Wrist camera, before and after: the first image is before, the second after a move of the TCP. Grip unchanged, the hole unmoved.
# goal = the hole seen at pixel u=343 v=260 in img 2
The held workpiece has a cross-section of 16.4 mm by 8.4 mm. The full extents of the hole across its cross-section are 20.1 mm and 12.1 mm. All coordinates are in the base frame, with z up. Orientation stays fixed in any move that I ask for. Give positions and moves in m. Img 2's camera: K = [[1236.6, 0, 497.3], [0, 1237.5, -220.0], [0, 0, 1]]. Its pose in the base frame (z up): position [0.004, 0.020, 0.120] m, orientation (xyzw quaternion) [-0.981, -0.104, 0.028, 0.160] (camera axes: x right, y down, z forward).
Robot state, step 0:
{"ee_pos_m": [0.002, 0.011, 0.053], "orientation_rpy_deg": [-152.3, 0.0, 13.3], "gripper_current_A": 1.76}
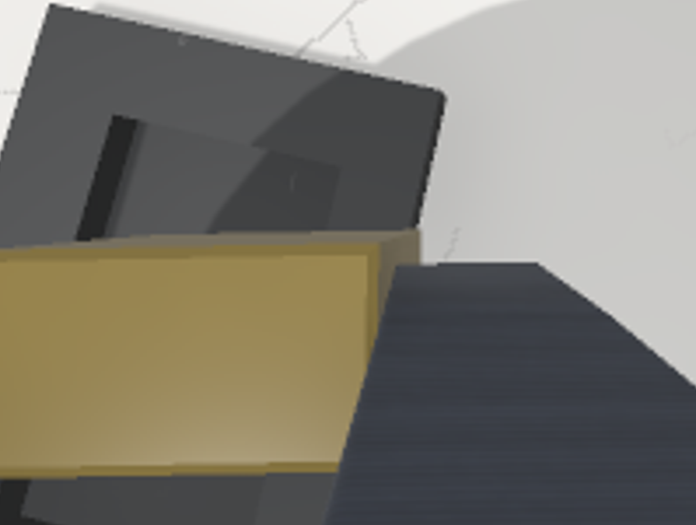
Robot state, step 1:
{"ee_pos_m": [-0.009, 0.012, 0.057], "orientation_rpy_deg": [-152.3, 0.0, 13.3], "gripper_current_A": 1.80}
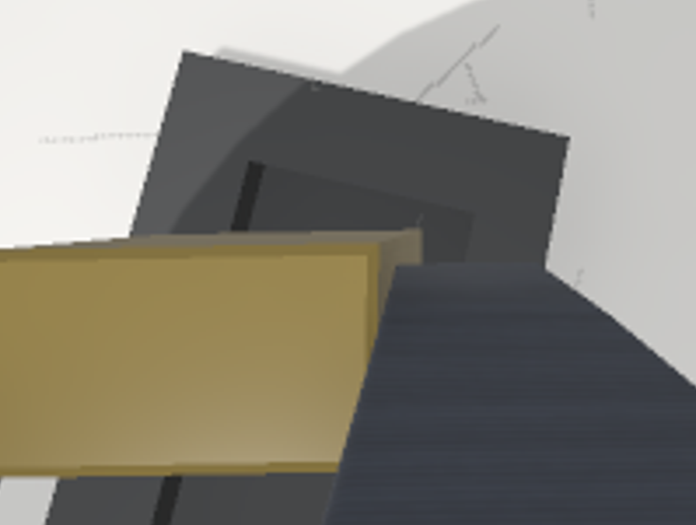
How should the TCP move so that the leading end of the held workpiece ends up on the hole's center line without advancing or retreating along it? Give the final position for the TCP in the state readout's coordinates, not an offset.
[-0.010, 0.013, 0.057]
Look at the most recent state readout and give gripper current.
1.80 A
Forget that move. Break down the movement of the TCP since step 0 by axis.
[-0.011, 0.001, 0.004]
